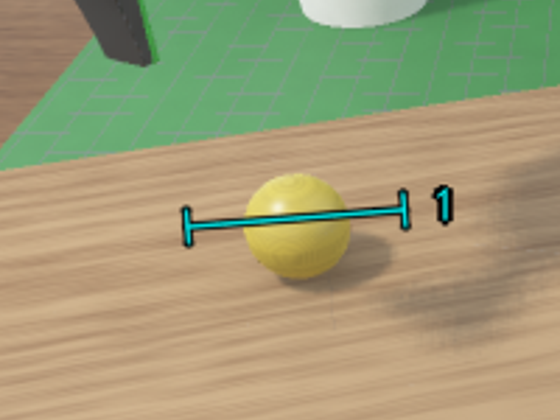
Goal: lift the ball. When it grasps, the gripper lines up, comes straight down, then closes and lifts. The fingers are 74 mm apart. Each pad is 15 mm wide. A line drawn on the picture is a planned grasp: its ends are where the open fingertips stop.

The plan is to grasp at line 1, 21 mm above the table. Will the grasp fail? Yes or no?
No
